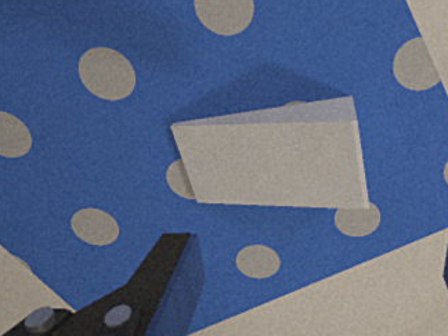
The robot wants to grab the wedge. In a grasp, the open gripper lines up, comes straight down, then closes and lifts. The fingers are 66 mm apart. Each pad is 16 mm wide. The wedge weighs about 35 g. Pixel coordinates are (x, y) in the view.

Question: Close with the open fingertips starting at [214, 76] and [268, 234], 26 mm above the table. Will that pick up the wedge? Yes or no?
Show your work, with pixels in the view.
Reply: Way in: clear.
Between the pads: nothing. They close 11 mm short of it.
Answer: No
